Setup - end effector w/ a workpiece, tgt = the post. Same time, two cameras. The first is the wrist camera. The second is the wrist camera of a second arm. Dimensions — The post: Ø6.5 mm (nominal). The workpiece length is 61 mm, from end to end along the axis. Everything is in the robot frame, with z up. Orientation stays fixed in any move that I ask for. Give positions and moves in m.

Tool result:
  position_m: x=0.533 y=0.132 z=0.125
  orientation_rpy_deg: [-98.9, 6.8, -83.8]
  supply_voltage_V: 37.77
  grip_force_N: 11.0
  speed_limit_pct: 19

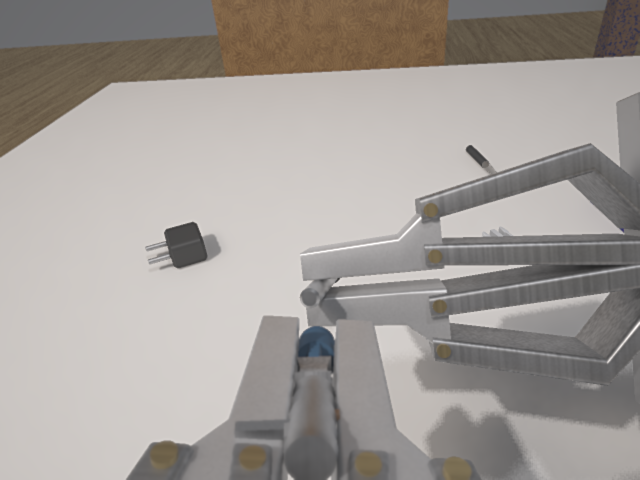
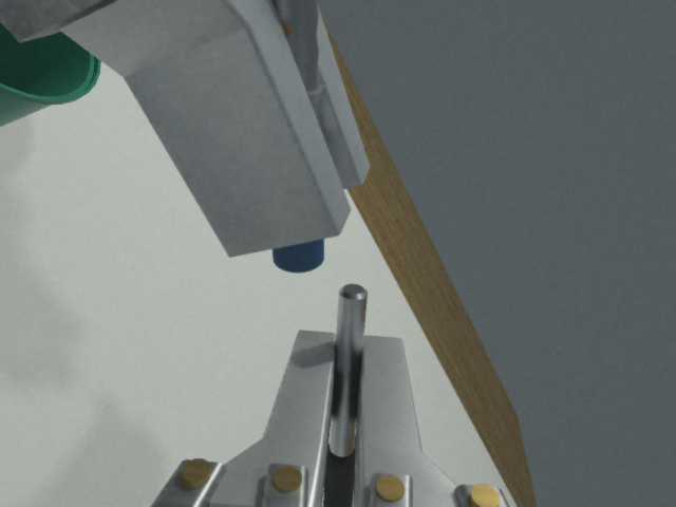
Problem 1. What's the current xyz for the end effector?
x=0.533 y=0.132 z=0.125
